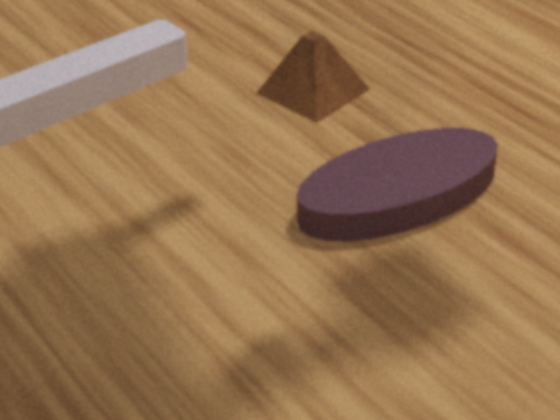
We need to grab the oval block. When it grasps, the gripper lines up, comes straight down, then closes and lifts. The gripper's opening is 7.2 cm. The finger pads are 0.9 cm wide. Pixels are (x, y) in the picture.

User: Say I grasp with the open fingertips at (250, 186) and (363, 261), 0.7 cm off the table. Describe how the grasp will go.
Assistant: It slips out as the fingers close.
